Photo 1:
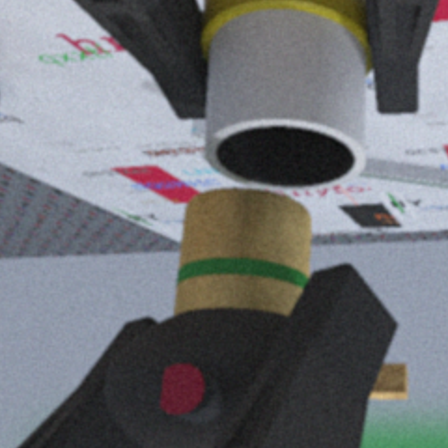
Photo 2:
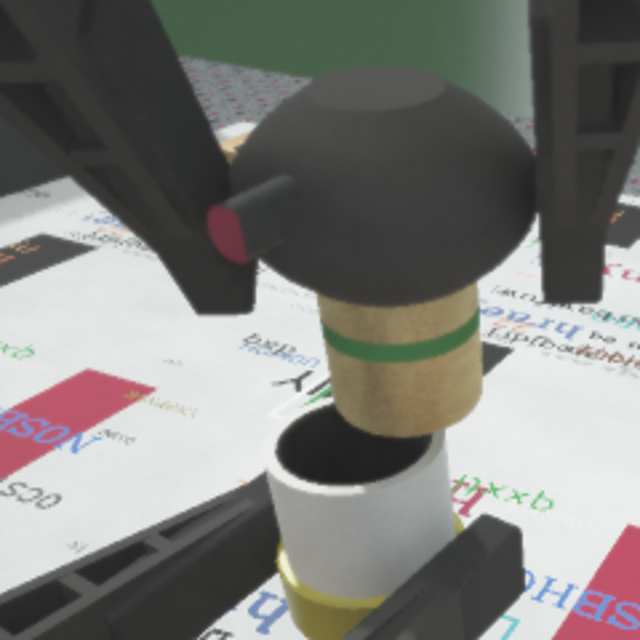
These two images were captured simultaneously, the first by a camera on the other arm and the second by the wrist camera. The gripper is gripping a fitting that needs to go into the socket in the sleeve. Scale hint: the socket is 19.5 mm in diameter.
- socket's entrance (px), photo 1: (286, 159)
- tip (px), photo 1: (249, 211)
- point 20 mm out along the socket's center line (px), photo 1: (282, 286)
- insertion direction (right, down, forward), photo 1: [-0.02, -0.96, 0.30]
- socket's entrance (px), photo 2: (354, 440)
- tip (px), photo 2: (409, 395)
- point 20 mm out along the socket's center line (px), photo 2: (331, 302)
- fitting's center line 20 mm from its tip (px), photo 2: (393, 251)
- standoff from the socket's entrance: 6 mm
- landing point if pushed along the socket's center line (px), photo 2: (414, 437)
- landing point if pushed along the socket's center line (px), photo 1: (251, 174)
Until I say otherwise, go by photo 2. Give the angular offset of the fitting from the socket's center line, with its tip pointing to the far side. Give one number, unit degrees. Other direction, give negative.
+2
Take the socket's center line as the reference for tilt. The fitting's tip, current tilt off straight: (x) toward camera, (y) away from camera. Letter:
y
